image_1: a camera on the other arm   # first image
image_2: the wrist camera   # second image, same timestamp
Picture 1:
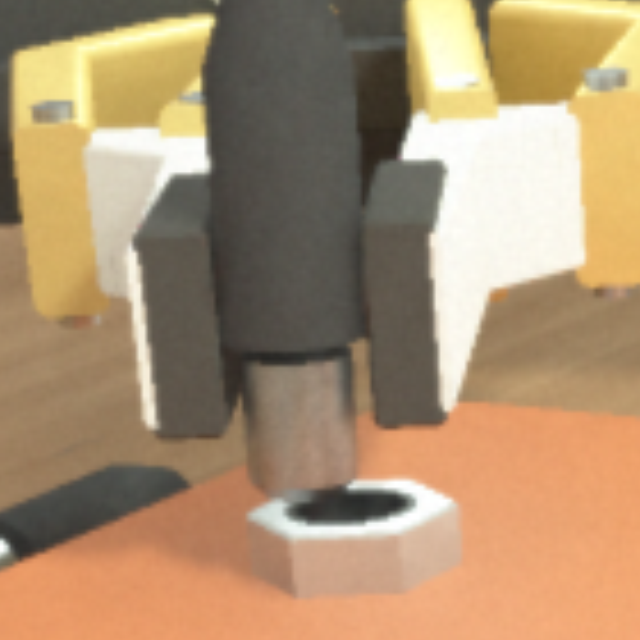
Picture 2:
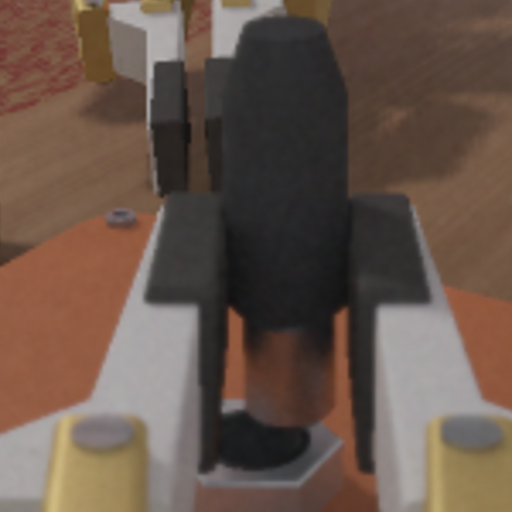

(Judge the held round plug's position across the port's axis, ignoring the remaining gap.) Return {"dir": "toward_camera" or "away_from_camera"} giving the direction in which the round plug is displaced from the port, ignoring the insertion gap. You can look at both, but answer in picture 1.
{"dir": "toward_camera"}

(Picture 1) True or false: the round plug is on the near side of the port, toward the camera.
True

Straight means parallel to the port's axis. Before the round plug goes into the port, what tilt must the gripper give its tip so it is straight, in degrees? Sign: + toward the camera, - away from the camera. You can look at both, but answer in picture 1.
-2°

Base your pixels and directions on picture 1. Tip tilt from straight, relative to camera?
2° toward the camera.
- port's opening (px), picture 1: (351, 506)
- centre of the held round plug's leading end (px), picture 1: (305, 492)
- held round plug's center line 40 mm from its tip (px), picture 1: (274, 30)
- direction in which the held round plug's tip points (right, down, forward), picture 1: [0.04, 0.93, 0.37]
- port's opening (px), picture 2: (254, 438)
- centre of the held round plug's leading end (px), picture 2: (290, 413)
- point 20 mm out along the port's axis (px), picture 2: (254, 266)
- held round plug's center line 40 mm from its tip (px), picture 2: (283, 64)
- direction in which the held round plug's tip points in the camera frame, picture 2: [0.02, 0.97, 0.24]
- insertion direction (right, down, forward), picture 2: [-0.01, 0.98, 0.21]
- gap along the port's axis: 2.0 mm
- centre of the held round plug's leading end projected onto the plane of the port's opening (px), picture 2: (290, 430)
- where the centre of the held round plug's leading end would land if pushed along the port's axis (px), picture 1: (307, 514)

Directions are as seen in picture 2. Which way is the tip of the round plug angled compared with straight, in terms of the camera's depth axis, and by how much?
Away from the camera, 2°

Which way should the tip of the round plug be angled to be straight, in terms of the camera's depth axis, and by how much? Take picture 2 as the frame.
Toward the camera, 2°
